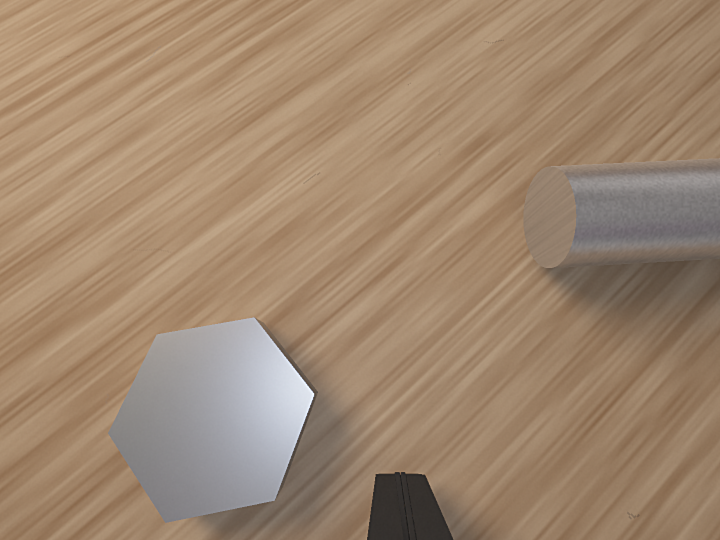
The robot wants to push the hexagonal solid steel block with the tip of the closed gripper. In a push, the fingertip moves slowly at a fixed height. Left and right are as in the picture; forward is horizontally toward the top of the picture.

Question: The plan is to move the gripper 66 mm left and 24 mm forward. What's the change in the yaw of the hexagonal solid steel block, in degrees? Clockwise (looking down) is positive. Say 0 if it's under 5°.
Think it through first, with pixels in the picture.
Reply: The push goes from [399, 482] to [219, 410].
In the picture, it goes mostly left.
The center of mass is at [220, 411].
The push's line passes through the center of mass.
Pushing left, through the center of mass, slides it with almost no turn.
Answer: 0

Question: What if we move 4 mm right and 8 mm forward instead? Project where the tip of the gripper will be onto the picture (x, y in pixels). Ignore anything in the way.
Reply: [410, 458]
